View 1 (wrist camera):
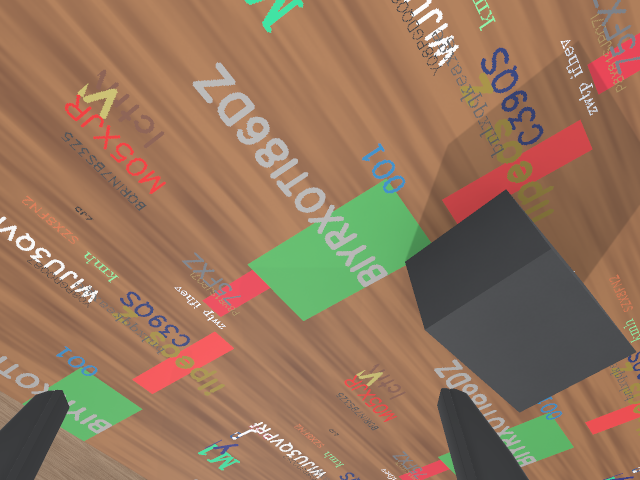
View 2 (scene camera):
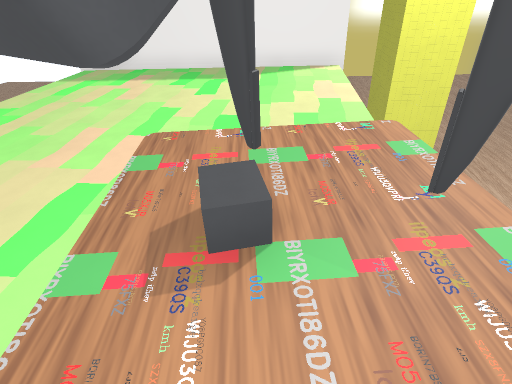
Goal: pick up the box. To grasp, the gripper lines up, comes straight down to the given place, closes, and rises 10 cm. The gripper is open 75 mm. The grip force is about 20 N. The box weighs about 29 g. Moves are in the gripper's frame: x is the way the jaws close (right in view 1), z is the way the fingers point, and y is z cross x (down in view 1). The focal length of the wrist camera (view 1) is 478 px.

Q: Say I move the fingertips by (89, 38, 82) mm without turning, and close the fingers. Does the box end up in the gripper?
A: Yes.
